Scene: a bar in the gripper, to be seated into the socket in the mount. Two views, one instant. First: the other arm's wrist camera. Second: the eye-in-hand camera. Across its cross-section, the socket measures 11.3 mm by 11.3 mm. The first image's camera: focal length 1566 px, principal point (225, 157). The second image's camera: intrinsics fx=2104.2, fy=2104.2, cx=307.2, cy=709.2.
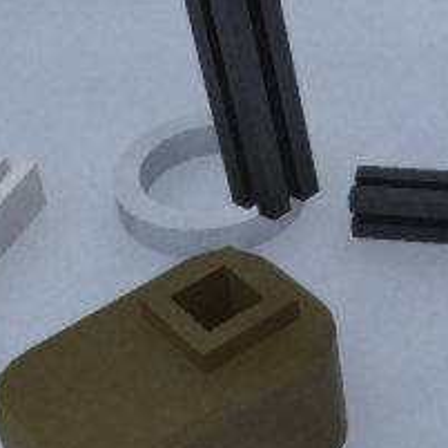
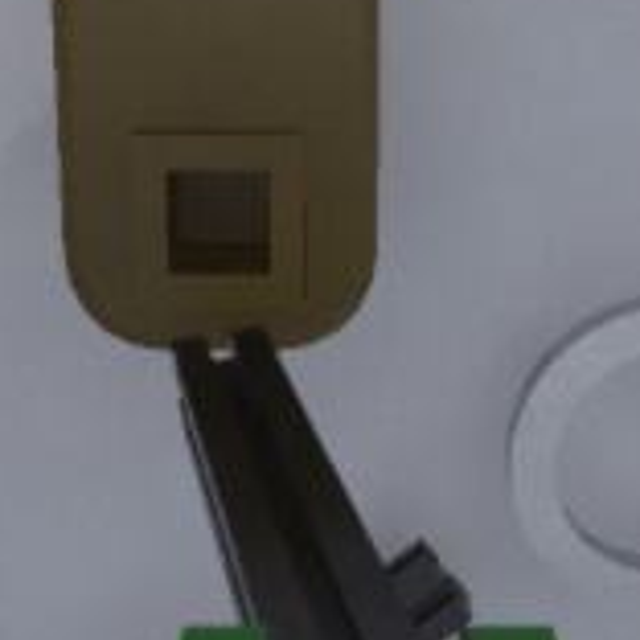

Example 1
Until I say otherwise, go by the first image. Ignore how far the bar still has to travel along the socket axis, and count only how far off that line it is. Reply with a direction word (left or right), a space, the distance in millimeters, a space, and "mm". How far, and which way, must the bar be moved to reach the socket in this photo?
left 12 mm

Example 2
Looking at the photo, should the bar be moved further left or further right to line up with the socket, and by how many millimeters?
Further left, 12 mm

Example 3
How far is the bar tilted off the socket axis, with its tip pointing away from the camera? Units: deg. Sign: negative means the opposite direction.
-7

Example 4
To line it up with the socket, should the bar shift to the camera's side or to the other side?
the camera's side

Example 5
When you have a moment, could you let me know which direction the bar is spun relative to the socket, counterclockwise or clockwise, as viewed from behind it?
Counterclockwise

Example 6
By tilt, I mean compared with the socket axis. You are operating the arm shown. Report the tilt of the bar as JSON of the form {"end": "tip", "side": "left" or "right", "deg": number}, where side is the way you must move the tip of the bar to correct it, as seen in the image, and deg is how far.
{"end": "tip", "side": "left", "deg": 4}

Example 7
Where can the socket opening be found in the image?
(216, 297)

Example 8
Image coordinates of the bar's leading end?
(276, 197)

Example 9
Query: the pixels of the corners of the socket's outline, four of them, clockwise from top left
(168, 297), (224, 264), (265, 298), (208, 332)

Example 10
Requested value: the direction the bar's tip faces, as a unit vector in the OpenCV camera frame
[0.20, 0.85, 0.49]

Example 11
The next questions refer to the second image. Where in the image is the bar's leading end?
(222, 379)

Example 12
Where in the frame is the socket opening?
(218, 223)

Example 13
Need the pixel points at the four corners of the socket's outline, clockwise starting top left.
(165, 170), (269, 170), (270, 275), (168, 275)

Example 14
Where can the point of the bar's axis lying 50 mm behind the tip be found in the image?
(279, 524)

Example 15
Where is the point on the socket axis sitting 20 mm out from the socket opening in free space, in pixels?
(209, 258)

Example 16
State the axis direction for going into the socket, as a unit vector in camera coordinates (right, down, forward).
[0.00, -0.39, 0.92]

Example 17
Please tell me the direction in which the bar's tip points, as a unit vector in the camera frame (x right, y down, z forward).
[-0.13, -0.39, 0.91]

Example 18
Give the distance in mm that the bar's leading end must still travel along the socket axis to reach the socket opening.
12 mm

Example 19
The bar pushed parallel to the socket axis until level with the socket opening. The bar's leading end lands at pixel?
(227, 352)

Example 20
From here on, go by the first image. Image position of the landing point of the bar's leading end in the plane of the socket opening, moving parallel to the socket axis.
(284, 254)

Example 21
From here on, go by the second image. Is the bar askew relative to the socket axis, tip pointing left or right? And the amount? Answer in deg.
left, 8°

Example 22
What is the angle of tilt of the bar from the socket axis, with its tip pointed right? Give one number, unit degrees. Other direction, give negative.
-8
